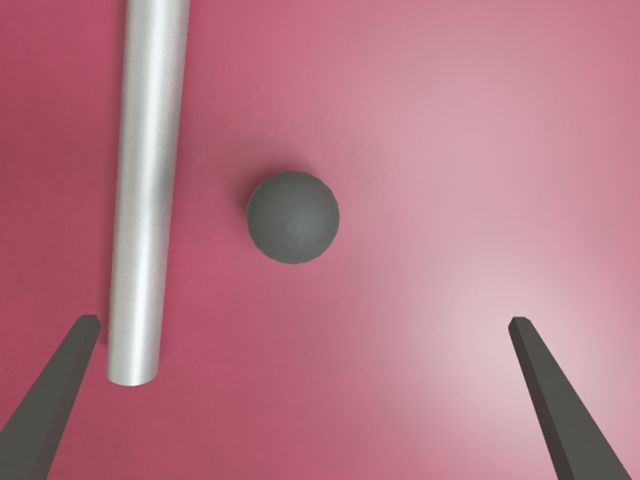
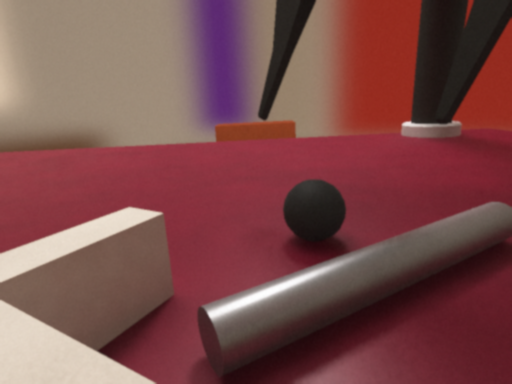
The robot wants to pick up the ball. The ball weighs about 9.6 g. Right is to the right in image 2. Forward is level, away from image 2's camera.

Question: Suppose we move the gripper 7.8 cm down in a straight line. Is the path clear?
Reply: No.
